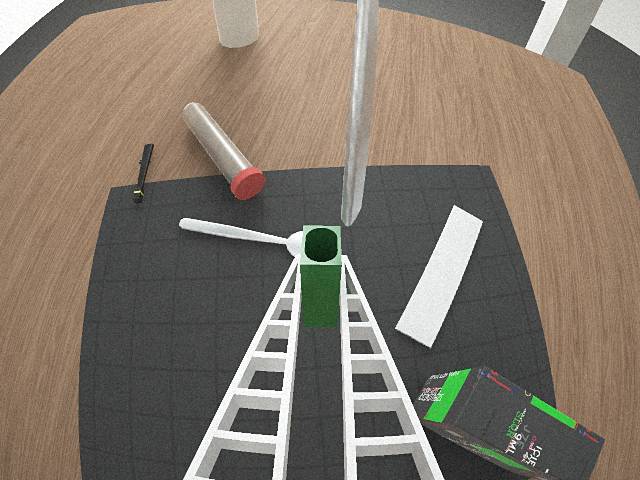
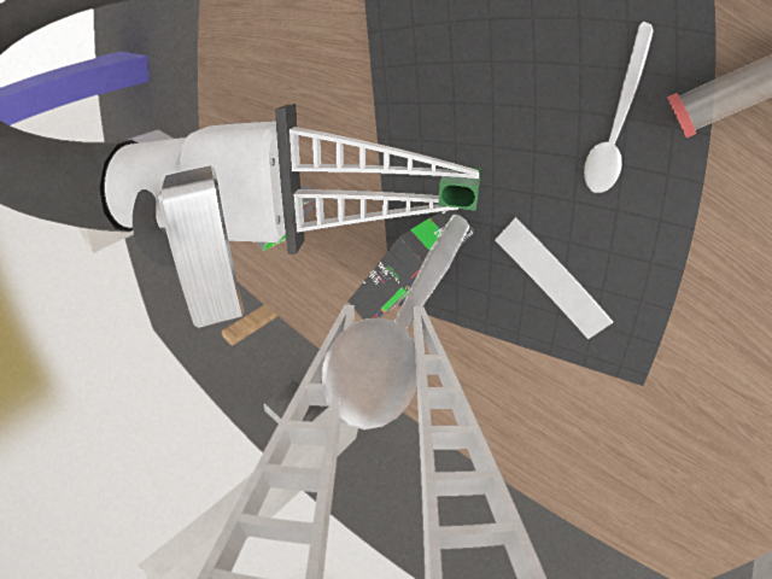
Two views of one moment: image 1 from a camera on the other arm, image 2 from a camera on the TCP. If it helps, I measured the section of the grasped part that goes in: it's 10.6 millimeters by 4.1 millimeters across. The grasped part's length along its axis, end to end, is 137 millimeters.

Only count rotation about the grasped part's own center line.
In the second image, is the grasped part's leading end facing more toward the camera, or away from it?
away

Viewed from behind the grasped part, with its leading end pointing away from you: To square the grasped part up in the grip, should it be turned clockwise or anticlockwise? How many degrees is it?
29° anticlockwise
